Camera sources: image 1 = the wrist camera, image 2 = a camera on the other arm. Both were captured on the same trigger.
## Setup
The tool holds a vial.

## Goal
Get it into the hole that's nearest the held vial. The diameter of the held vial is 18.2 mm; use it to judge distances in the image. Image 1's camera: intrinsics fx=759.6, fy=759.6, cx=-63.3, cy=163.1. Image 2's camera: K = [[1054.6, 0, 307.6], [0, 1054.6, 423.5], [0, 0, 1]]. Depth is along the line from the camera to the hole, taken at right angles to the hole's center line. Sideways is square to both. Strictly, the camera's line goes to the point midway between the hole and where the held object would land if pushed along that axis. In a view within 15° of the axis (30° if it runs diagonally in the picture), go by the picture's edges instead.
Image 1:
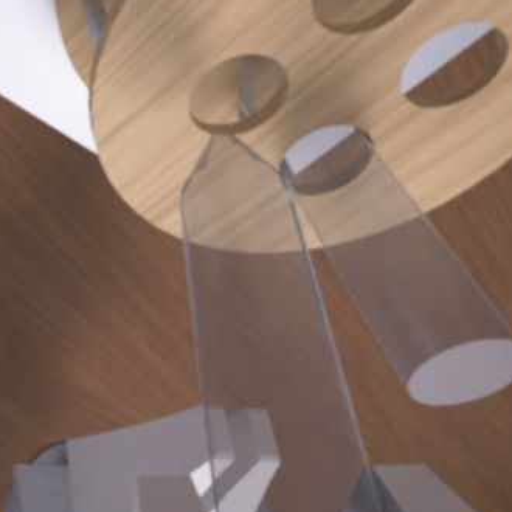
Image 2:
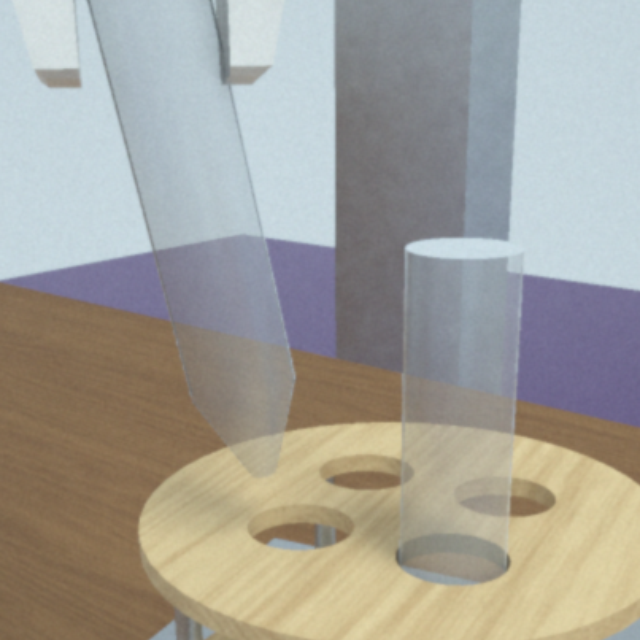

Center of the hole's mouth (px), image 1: (238, 96)
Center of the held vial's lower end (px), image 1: (222, 140)
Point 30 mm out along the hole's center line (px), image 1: (298, 198)
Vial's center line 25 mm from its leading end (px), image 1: (241, 235)
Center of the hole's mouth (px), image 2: (300, 526)
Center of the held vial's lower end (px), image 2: (263, 472)
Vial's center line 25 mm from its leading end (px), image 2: (232, 340)
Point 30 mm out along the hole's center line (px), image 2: (298, 369)
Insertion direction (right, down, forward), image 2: [0.01, 0.94, 0.34]
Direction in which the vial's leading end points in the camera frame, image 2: [0.20, 0.90, 0.38]
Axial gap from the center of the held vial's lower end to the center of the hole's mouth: 12 mm
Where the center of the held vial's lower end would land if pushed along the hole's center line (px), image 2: (265, 532)
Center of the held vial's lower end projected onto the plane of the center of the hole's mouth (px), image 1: (203, 103)

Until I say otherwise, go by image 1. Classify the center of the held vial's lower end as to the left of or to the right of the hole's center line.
Left

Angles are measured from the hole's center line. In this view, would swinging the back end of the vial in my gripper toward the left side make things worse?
Yes

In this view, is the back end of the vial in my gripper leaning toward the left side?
Yes
